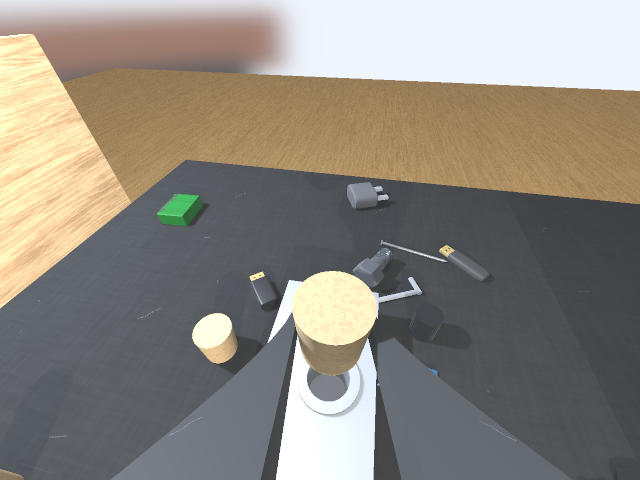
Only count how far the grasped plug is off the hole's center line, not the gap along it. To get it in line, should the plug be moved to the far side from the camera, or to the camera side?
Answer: To the far side from the camera, 14 mm.

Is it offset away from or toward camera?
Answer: Toward

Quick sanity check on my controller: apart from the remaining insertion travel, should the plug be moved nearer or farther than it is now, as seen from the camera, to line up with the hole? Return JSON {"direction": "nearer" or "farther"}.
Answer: {"direction": "farther"}
